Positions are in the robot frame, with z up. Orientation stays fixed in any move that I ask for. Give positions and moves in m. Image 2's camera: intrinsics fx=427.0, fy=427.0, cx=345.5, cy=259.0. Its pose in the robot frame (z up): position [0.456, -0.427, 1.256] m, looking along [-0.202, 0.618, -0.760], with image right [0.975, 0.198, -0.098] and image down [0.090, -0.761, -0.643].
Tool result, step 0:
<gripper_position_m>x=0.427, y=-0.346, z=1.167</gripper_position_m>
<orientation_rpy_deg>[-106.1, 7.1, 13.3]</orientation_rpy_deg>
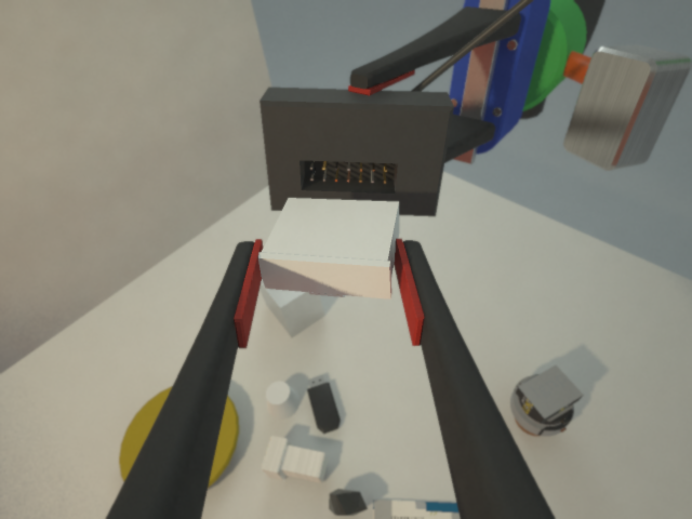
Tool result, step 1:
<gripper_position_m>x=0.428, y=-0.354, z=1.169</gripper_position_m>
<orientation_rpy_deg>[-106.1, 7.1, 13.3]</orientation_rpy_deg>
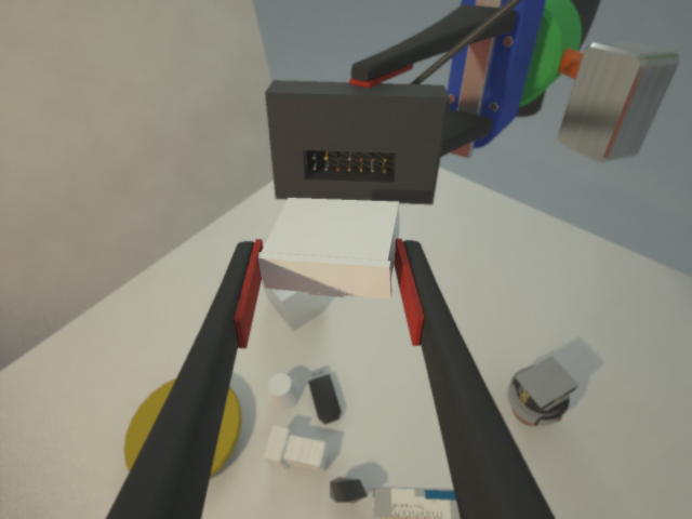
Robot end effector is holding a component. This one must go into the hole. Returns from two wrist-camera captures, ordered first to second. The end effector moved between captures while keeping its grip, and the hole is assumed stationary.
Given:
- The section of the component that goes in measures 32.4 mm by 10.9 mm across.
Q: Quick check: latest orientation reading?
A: [-106.1, 7.1, 13.3]
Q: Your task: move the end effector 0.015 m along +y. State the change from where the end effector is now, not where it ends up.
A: x=0.000, y=0.015, z=0.000
